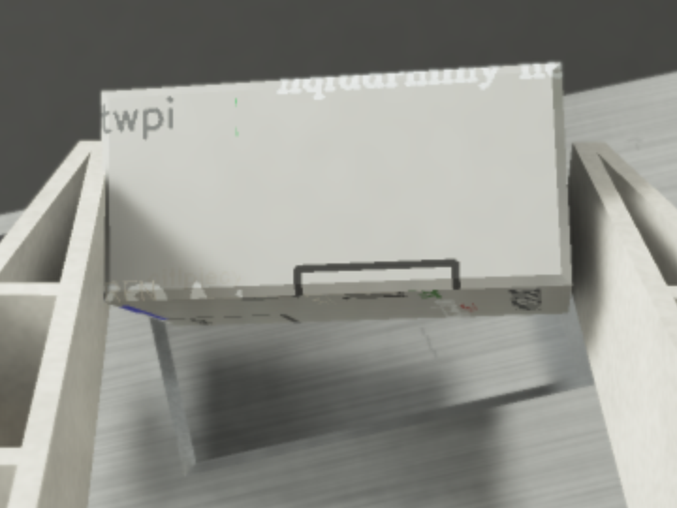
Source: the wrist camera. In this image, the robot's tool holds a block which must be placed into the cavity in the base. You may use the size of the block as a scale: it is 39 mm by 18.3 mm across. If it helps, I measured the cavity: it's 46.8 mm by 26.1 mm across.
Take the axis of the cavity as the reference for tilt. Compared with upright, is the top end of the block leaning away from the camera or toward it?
toward
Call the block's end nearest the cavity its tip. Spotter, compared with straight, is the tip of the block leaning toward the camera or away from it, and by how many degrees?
Away from the camera, 17°
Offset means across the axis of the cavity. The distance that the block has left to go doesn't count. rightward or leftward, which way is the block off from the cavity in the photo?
leftward
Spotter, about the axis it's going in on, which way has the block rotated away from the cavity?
Clockwise
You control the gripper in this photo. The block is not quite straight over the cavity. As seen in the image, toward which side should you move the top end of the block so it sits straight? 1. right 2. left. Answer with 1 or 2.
1
